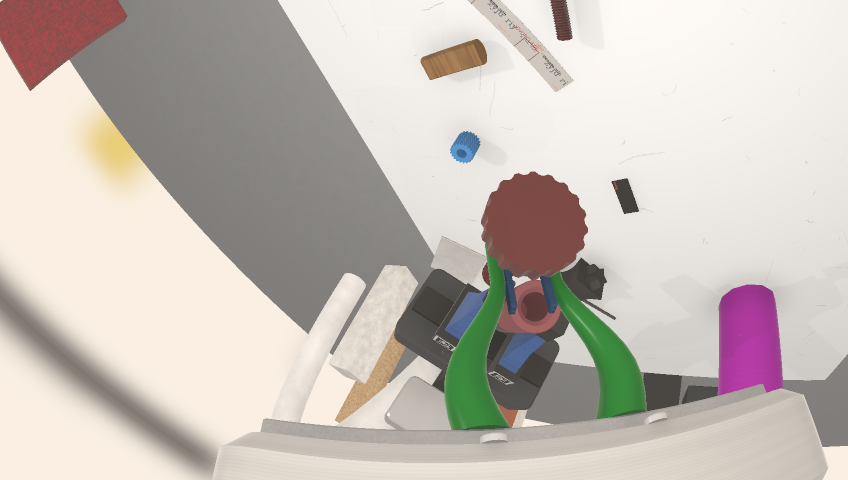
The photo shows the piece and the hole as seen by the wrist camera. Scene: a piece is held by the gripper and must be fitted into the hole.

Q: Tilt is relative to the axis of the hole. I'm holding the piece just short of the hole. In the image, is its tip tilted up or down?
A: Down

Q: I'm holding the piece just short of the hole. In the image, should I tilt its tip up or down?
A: Up

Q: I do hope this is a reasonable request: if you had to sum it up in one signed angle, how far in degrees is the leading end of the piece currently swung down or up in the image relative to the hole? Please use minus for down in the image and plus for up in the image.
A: -4°

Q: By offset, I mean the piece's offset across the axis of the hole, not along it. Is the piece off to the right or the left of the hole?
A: It's off to the left.

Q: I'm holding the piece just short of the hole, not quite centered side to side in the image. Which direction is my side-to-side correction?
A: Rightward.

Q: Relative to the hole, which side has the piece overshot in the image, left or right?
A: Left

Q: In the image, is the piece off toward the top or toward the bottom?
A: Top

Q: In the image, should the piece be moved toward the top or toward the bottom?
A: Bottom

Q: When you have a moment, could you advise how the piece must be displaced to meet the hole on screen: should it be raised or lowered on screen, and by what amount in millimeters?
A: Lowered, 14.1 mm
